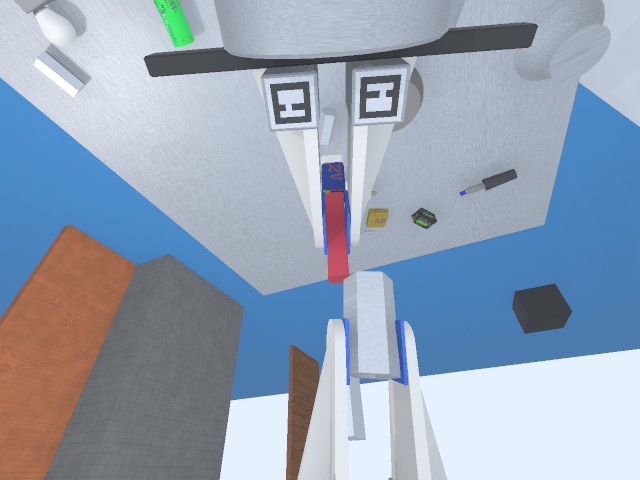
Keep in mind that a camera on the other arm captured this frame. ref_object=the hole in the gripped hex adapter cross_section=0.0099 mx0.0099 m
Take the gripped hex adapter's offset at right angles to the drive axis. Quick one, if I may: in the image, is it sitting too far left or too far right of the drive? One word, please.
right
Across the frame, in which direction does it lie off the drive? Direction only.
right
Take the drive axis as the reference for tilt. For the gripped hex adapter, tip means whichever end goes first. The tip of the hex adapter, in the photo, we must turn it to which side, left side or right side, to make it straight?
left
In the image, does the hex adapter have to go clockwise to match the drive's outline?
No.
